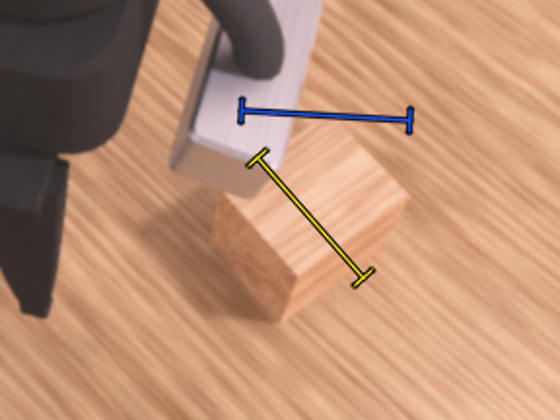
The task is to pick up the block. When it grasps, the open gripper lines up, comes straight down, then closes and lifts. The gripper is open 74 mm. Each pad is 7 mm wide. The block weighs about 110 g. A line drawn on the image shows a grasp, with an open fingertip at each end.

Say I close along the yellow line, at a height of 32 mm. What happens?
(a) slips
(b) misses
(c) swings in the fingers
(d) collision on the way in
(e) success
e
